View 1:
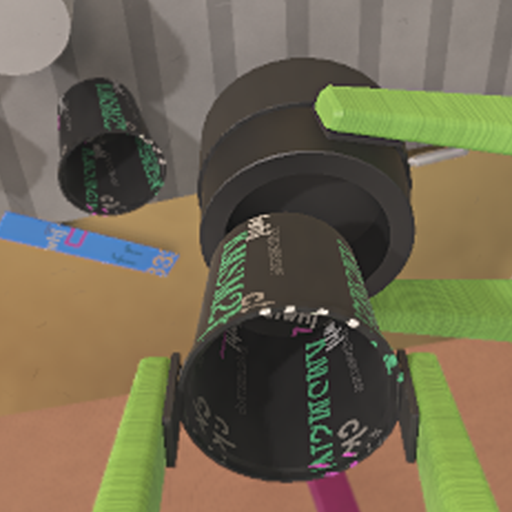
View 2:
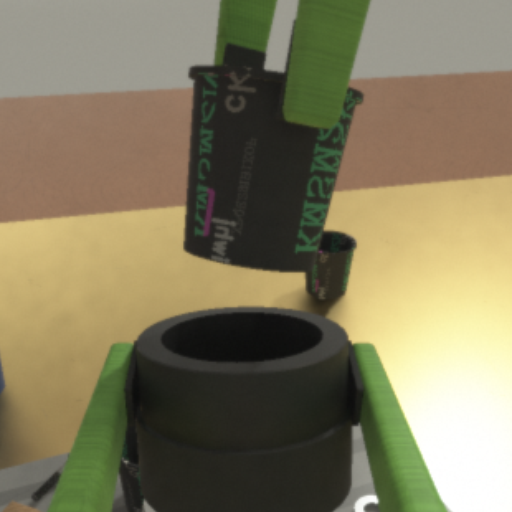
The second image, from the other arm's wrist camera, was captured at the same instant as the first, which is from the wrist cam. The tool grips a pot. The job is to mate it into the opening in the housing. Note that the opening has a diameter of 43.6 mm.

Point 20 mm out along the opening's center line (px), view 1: (310, 294)
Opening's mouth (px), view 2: (241, 334)
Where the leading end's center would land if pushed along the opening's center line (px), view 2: (250, 325)
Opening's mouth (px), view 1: (307, 241)
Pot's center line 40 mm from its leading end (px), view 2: (272, 107)
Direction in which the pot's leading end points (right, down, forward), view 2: [-0.15, 0.97, 0.21]
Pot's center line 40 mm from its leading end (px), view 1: (289, 381)
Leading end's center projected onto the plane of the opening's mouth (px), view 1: (281, 226)
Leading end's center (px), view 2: (248, 257)
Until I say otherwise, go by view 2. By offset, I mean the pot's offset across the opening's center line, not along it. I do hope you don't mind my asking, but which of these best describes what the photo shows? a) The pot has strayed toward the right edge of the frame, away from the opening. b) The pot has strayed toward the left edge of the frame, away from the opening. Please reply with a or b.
a
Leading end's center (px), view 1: (283, 277)
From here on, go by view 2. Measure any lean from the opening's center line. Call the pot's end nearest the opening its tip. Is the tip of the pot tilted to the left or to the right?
The tip is tilted to the left.
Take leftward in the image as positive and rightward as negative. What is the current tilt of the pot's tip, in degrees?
10°
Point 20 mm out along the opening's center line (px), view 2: (239, 261)
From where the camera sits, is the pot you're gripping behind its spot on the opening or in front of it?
Behind
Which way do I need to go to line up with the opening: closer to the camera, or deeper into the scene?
Closer to the camera.
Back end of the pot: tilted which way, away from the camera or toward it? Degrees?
Away from the camera, 3°
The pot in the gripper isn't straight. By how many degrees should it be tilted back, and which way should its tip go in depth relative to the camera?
3°, tip away from the camera
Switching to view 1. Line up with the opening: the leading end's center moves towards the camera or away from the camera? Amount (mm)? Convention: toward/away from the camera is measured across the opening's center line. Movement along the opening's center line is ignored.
Away, 5.3 mm
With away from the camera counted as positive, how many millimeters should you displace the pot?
5.3 mm
